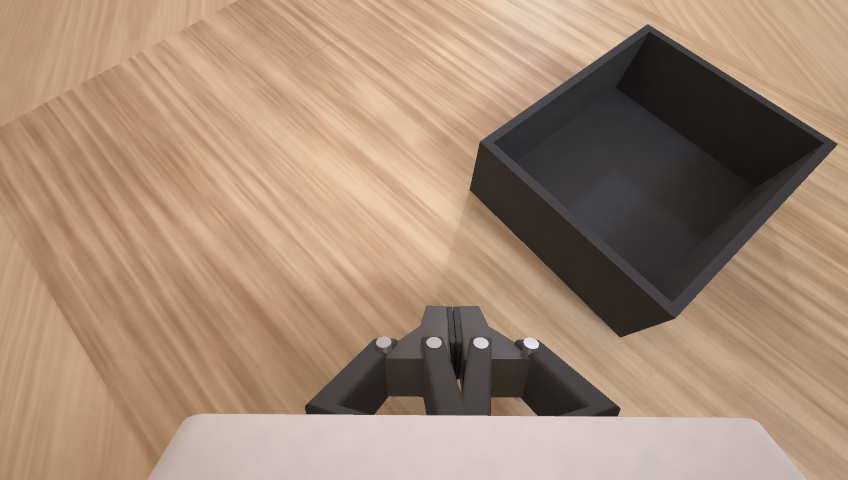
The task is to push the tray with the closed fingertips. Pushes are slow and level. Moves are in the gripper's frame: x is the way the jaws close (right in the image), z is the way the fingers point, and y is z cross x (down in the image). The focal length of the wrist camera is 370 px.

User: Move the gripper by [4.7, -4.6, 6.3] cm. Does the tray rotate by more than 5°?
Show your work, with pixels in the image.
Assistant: The push goes from [451, 324] to [552, 150].
In the image, it goes mostly up.
The center of mass is at [628, 176]. Projected to the push's height, it's at [648, 154].
The push's line passes left of the center of mass.
Pushing up, left of the center of mass, turns it clockwise.
Answer: Yes.

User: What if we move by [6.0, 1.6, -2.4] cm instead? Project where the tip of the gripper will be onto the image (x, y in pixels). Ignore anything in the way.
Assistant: [636, 413]

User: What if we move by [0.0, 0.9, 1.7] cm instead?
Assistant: [448, 313]

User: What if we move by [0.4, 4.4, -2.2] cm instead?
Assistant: [460, 455]

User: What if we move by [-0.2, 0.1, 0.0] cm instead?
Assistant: [446, 326]

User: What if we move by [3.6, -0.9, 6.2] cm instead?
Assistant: [517, 222]

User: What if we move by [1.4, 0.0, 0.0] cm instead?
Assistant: [491, 324]
